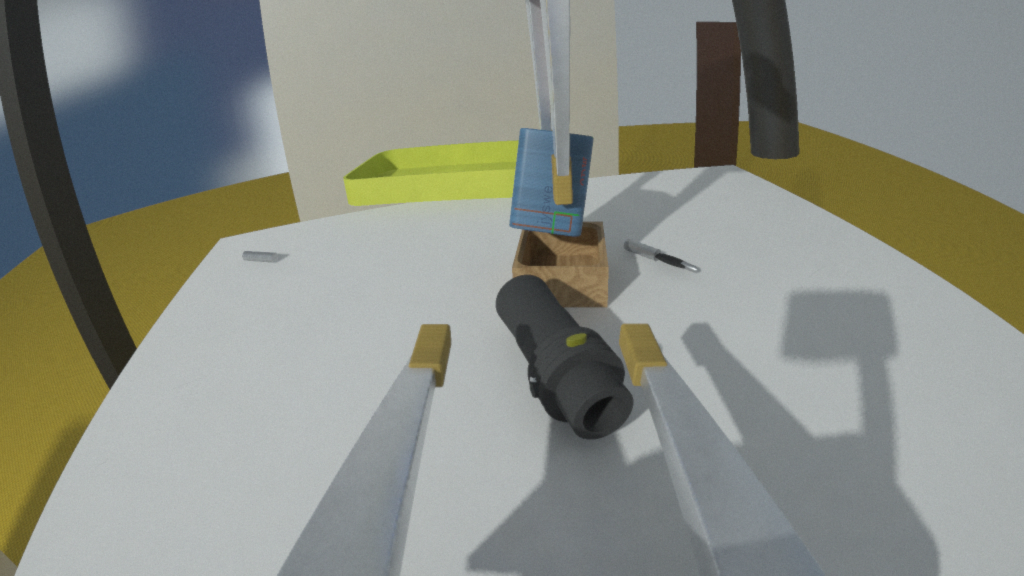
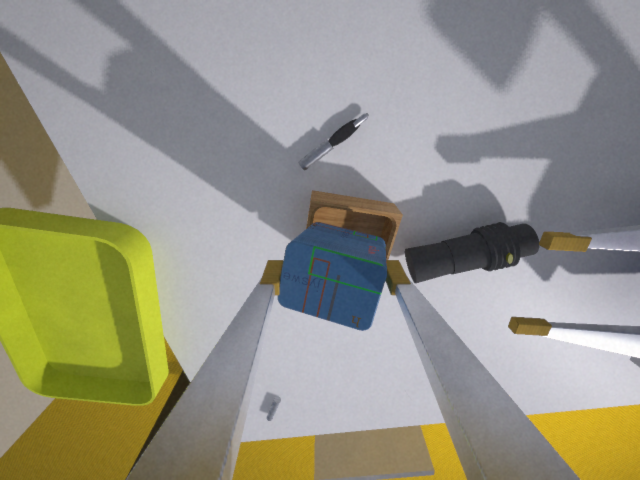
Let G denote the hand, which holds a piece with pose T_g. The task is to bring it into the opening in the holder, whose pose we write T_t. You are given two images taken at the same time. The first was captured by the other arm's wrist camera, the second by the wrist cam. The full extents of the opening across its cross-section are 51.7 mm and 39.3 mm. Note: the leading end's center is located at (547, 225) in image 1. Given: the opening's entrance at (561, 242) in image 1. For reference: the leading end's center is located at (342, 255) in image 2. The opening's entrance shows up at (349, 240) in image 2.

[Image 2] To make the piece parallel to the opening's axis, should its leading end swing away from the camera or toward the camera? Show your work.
Leading end at (342, 255)
30 mm back along its center line: (335, 272)
If it were straight, that would be at (346, 282)
The difference has a component of 10.7 px toward the camera
At about 1.54 px/mm, that's 10.7 / 1.54 = 6.9 mm
Its rear end leans asin(6.9 / 30) = 13° that way, so its leading end points away from the camera
So: toward
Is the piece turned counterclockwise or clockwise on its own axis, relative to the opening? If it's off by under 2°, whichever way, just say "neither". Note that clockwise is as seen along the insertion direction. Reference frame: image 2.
neither
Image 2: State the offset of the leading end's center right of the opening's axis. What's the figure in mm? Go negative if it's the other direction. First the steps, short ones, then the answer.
Leading end at (342, 255), opening at (349, 240)
Gap along the axis ≈ 8.0 mm
Pushed straight in, it lands at (341, 249)
Its miss has a component of 9.6 px left
Scale that way ≈ 1.5 px/mm
Offset = 9.6 / 1.5 = 6.4 mm
So: -6.4
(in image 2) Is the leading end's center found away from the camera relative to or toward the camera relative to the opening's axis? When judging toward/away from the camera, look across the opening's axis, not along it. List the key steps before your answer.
Image 2: leading end at (342, 255), opening at (349, 240)
Image 1: leading end at (547, 225), opening at (561, 242)
Let g be the gap along the axis, d the offset away from image 2's camera, and s the offset to the right in image 2
s ≈ -6.4 mm
In image 2 it looks 8.5 mm out along the axis: 0.45 g + 0.89 d + 0.04 s = 8.5
In image 1 it looks 9.1 mm out along the axis: 0.91 g - 0.13 d - 0.38 s = 9.1
Solving: g = 8.1 mm, d = 5.7 mm
So: away
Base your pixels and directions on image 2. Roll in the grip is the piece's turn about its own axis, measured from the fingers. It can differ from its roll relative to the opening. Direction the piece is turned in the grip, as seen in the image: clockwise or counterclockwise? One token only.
clockwise
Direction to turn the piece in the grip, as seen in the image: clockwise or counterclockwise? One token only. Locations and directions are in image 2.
counterclockwise
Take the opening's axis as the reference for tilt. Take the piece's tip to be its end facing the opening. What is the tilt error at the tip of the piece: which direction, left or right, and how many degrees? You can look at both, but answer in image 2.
Right, 10°
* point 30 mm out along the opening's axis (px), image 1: (559, 188)
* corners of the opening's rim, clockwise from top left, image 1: (529, 224), (596, 223), (600, 263), (519, 264)
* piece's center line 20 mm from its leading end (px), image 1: (551, 188)
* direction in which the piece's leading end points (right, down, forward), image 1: [-0.11, 0.95, 0.28]
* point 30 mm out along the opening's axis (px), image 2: (355, 264)
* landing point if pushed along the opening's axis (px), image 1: (547, 239)
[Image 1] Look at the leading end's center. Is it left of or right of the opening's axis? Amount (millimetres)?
left, 7.4 mm
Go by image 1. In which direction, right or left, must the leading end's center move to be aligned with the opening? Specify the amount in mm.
right, 7.4 mm
